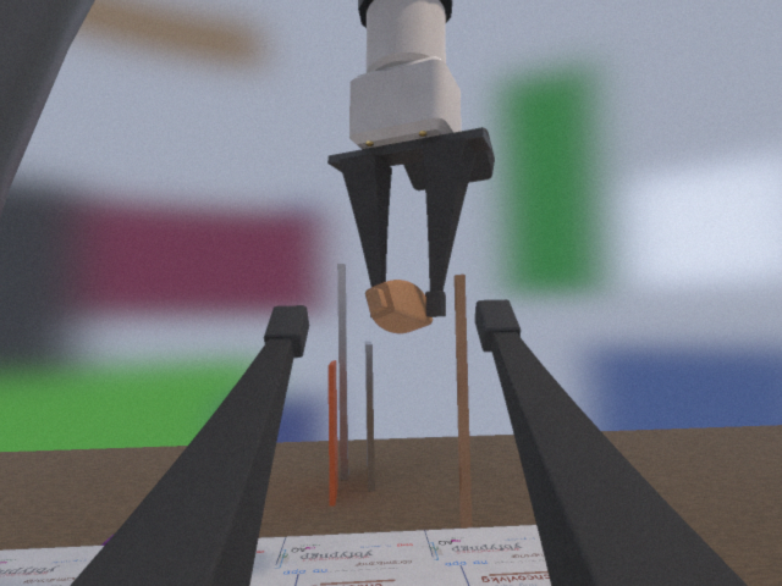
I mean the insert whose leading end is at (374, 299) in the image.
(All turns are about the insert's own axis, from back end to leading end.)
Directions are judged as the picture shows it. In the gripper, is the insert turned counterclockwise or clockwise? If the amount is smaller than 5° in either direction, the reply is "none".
counterclockwise
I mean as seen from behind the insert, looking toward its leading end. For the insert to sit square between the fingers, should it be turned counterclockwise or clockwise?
counterclockwise
